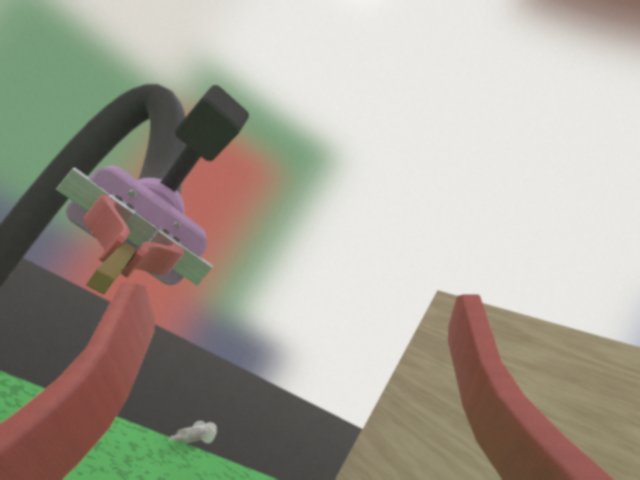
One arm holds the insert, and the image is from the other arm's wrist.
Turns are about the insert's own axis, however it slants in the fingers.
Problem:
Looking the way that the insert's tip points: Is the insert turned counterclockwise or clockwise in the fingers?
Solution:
Clockwise
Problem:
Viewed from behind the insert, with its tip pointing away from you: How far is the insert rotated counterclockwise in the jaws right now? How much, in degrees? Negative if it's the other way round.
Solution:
-5
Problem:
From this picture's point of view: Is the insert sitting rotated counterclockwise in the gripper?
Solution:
Yes
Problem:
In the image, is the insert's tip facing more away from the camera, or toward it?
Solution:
Toward
